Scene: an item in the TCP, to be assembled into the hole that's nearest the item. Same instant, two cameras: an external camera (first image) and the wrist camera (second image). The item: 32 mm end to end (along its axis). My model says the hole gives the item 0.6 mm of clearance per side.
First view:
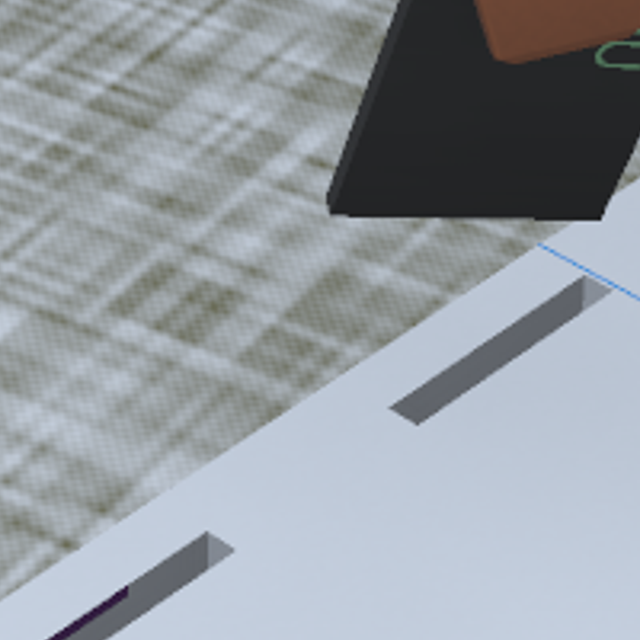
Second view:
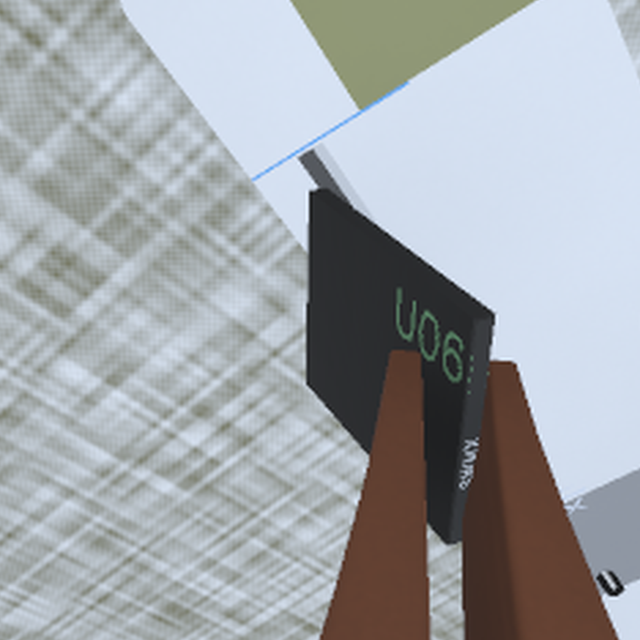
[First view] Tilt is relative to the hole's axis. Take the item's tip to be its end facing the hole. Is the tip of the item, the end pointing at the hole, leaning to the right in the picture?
No
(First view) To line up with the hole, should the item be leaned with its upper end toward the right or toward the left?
Its upper end should be leaned toward the left.
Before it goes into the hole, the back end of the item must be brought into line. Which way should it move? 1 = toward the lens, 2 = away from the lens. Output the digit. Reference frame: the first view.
2
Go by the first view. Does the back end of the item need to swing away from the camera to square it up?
Yes
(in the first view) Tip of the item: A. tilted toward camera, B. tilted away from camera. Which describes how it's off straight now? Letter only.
B
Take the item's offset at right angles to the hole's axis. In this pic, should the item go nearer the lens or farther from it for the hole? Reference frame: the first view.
Nearer
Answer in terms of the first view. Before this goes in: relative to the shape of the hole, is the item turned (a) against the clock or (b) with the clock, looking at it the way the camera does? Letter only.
b
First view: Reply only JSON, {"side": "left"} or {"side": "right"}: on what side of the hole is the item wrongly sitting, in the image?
{"side": "left"}
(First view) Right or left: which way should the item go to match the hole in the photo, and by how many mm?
Right, 3.8 mm
